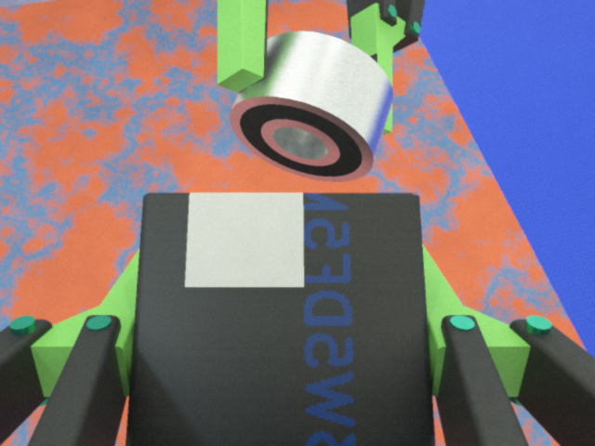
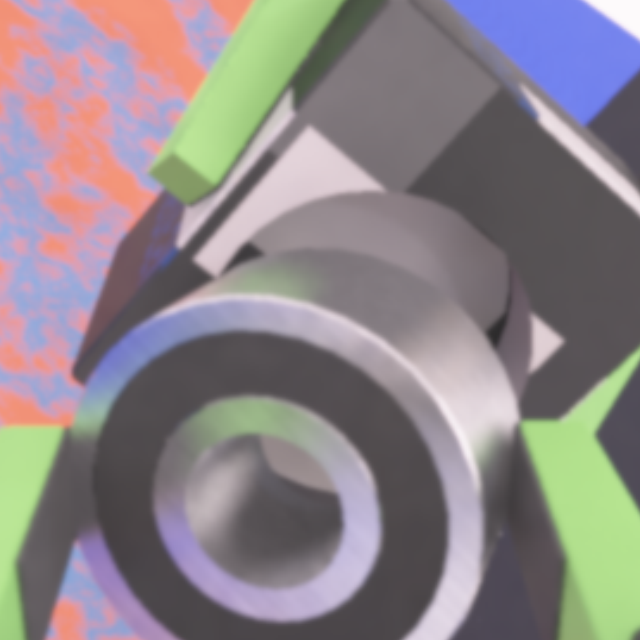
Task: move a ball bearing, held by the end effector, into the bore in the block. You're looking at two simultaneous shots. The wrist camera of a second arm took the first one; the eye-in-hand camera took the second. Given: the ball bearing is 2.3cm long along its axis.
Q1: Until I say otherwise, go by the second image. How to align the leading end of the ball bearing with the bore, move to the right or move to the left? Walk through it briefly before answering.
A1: Leading end at x=328, y=437, bore at x=366, y=351
Gap along the axis ≈ 28.2 mm
Pushed straight in, it lands at x=324, y=341
Its miss has a component of 41.1 px to the left
Scale that way ≈ 7.06 px/mm
Offset = 41.1 / 7.06 = 5.8 mm
So: right
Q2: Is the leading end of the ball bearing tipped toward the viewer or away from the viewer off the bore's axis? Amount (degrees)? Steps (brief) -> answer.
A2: Leading end at x=328, y=437
20 mm back along its center line: x=273, y=500
If it were straight, that would be at x=332, y=526
The difference has a component of 24.8 px toward the viewer
At about 7.92 px/mm, that's 24.8 / 7.92 = 3.1 mm
Its tail end leans asin(3.1 / 20) = 9° that way, so its leading end points away from the viewer
So: 9 degrees away
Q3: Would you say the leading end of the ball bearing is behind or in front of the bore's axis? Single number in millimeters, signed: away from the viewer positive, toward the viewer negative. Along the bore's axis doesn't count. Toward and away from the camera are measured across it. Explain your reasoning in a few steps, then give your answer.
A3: The second image: leading end at x=328, y=437, bore at x=366, y=351
The first image: leading end at x=299, y=144, bore at x=281, y=230
Let g be the gap along the axis, d the offset away from the second image's camera, and s the offset to the right in the second image
s ≈ -5.8 mm
In the second image it looks 9.9 mm out along the axis: 0.42 g + 0.91 d + 0.03 s = 9.9
In the first image it looks 27.0 mm out along the axis: 0.98 g - 0.15 d + 0.15 s = 27.0
Solving: g = 28.1 mm, d = -1.9 mm
So: -1.9
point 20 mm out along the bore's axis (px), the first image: x=282, y=165
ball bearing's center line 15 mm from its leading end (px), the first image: x=314, y=104
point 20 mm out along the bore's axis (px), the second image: x=374, y=416
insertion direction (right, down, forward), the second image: [0.00, -0.45, 0.89]
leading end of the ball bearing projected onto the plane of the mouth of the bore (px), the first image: x=300, y=232
